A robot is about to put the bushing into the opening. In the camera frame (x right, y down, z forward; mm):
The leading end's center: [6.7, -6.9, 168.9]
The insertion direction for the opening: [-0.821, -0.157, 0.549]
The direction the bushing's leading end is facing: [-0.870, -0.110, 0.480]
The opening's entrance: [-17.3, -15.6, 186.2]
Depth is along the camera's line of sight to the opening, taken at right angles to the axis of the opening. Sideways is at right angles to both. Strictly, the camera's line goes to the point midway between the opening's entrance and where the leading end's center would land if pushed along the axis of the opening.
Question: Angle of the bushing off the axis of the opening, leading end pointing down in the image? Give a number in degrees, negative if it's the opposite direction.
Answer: 3
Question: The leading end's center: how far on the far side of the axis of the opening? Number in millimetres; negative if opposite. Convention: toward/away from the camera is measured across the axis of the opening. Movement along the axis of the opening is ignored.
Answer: -0.8
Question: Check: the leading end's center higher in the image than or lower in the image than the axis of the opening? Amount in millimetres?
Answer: lower, 3.9 mm
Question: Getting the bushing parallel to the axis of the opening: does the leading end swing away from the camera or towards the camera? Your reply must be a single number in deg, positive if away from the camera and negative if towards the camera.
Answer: 5
